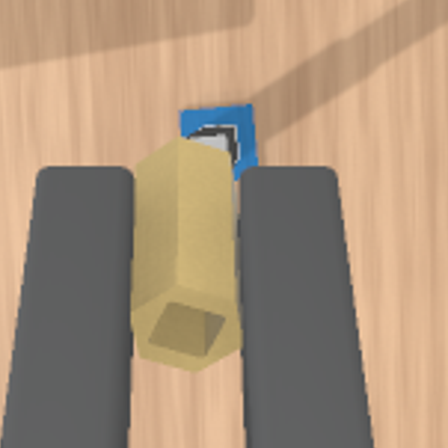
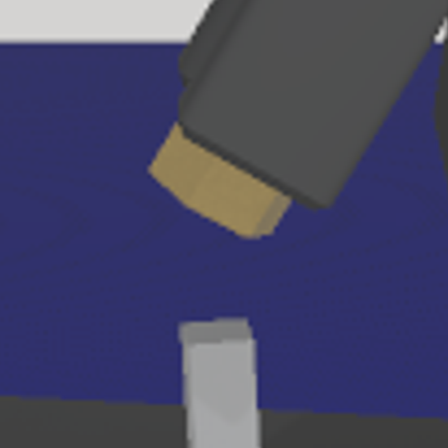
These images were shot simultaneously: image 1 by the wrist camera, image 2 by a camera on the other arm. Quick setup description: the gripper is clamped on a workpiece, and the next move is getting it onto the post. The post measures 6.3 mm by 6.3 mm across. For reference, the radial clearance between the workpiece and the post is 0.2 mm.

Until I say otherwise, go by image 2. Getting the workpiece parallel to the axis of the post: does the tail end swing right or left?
Left

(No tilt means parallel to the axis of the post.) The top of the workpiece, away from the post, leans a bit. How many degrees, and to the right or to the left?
34° to the right

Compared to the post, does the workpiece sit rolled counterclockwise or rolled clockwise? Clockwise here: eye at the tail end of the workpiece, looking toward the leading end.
Clockwise
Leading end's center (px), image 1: (186, 178)
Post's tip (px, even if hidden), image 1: (192, 172)
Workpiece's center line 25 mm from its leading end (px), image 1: (186, 318)
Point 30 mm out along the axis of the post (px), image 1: (178, 188)
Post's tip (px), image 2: (216, 331)
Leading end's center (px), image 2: (208, 204)
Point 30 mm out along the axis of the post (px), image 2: (196, 23)
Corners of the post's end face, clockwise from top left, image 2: (179, 323), (245, 318), (253, 339), (186, 345)
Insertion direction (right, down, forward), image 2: [0.08, 0.97, 0.24]
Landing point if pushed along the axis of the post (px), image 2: (216, 331)
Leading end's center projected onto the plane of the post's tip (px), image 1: (192, 172)

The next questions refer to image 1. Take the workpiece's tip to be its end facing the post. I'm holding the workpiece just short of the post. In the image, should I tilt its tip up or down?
Down

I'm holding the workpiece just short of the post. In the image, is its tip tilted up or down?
Up
